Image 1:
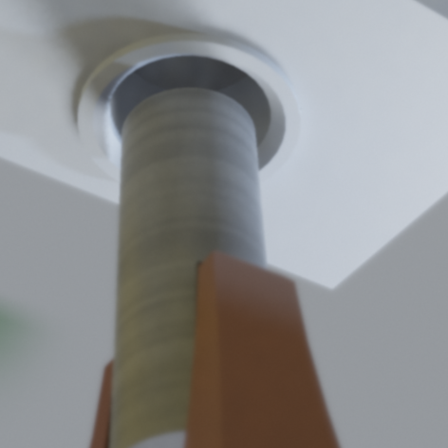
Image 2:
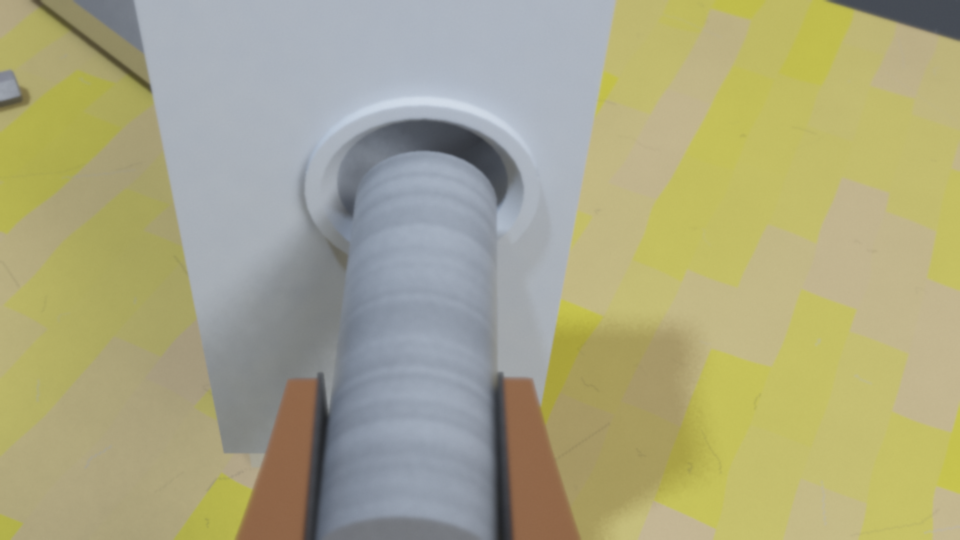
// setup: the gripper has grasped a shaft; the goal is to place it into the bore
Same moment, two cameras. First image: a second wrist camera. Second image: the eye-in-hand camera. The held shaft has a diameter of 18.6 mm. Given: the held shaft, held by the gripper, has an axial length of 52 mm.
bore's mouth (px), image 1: [189, 127]
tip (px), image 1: [188, 138]
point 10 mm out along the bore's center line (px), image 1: [188, 179]
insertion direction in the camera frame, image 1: [-0.03, -0.74, 0.67]
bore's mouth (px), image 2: [422, 196]
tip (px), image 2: [426, 205]
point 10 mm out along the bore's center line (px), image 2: [422, 251]
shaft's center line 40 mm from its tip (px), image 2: [411, 463]
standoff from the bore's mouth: 0.2 cm
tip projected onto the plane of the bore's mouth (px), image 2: [426, 195]
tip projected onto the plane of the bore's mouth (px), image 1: [188, 129]
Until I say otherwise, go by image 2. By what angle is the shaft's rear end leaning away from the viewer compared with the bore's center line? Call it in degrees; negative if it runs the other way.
-1
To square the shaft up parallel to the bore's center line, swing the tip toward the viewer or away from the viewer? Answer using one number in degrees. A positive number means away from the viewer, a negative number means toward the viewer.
-1
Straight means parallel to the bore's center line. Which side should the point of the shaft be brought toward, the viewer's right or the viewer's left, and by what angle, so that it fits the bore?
The viewer's left, 2°
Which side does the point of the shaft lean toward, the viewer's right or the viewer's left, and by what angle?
The viewer's right, 2°
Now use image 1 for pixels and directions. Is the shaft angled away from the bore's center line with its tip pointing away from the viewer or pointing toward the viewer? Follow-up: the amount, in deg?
away, 1°
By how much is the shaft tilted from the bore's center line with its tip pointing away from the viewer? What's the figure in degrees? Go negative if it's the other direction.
1
